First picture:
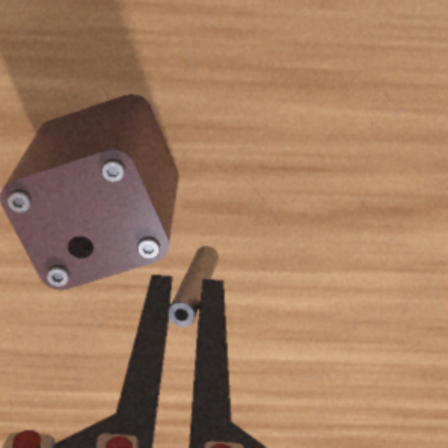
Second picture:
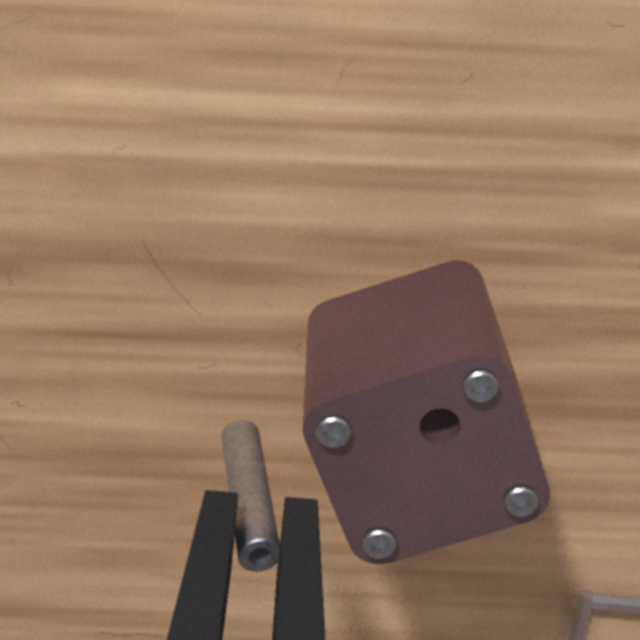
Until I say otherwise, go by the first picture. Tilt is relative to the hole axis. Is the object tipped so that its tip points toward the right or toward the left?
Its tip points toward the right.

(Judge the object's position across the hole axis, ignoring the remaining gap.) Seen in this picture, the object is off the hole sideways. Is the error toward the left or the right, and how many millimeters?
Toward the right, 33.8 mm

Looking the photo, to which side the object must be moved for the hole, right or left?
Left

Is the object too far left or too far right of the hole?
right

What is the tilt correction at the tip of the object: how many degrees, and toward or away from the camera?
4° toward the camera
